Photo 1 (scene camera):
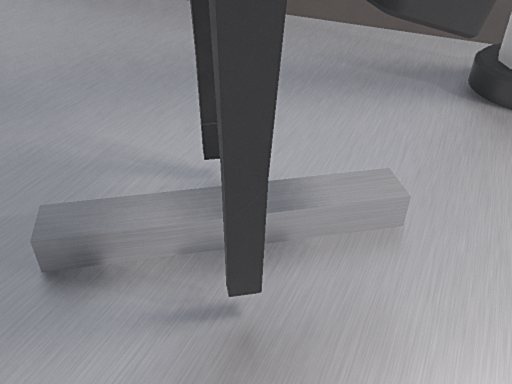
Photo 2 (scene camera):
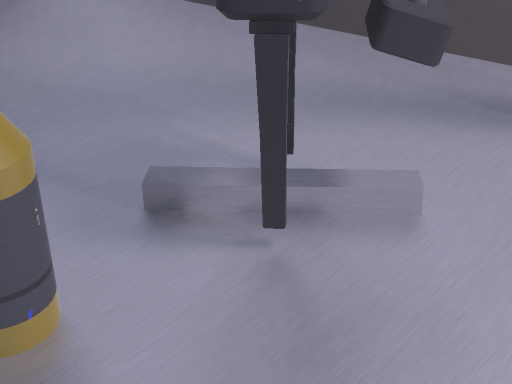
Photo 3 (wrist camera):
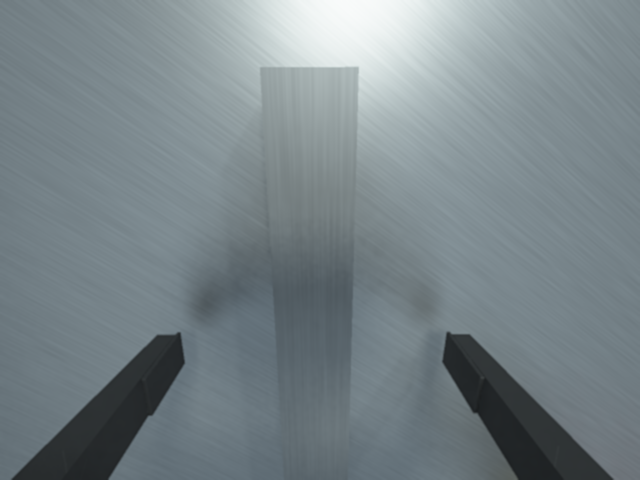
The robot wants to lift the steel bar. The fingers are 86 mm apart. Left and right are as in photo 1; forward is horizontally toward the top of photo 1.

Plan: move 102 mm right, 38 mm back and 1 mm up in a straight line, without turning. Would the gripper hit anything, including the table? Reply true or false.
true
